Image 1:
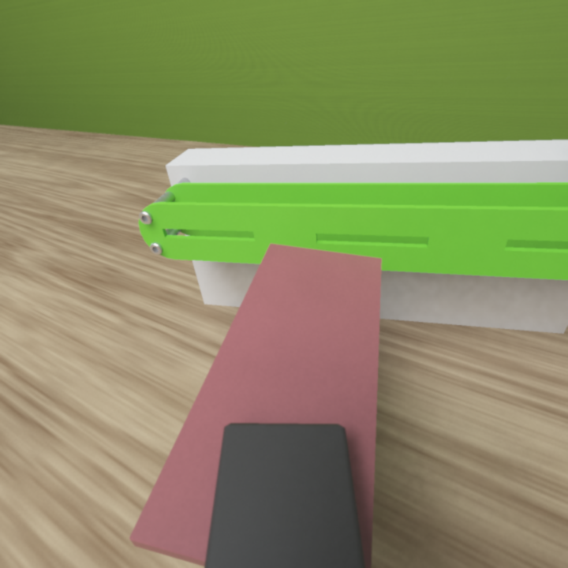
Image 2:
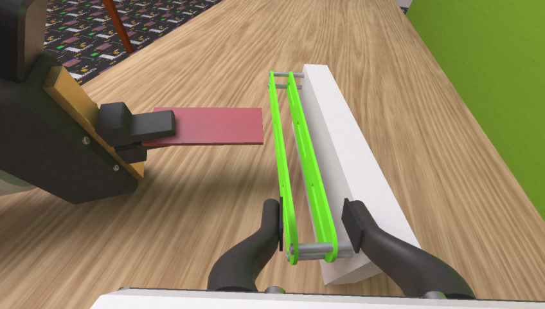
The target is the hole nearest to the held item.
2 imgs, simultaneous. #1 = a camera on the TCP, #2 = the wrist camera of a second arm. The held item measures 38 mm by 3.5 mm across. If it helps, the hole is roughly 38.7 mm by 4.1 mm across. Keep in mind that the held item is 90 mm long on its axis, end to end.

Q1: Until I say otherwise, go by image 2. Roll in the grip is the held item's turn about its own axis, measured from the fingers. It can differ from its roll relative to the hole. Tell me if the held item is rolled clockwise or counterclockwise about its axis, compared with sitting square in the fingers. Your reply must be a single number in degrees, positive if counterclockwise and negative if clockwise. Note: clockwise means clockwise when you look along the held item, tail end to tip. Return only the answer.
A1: 0
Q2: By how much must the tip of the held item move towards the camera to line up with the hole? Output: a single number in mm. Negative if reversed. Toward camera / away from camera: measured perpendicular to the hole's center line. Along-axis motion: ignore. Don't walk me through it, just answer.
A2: 11
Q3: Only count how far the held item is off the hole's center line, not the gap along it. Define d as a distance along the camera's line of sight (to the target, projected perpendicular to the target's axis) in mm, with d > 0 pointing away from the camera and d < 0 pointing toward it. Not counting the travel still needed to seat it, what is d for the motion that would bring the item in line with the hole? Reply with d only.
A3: -11
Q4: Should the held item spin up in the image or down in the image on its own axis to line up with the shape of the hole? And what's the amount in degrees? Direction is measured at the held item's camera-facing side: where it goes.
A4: Up, 6°
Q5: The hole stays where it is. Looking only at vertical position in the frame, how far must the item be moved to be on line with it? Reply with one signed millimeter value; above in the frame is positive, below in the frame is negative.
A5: -10 mm
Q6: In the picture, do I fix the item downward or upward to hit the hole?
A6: Fix it downward in the picture.
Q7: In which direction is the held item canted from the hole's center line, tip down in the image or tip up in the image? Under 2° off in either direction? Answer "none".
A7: none
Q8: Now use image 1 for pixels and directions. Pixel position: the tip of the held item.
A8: (324, 254)
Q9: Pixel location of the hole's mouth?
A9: (370, 240)
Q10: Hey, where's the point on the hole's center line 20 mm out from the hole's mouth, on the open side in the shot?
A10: (367, 272)
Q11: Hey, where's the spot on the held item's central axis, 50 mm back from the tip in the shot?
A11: (295, 369)
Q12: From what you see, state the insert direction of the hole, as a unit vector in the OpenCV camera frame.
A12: [0.22, -0.59, 0.77]
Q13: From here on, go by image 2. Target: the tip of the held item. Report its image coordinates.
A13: (262, 125)
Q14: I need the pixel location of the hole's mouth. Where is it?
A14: (276, 138)
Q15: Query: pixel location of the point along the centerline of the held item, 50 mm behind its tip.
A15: (201, 125)
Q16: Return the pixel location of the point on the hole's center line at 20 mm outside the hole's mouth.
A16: (251, 138)
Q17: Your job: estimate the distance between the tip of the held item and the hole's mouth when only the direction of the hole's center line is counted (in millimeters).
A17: 11 mm
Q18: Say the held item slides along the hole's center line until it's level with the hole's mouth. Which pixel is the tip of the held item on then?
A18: (275, 125)
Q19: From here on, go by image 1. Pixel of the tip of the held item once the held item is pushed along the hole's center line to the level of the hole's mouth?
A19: (328, 238)
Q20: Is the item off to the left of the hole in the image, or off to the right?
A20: It's off to the left.
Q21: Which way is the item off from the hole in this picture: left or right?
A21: left
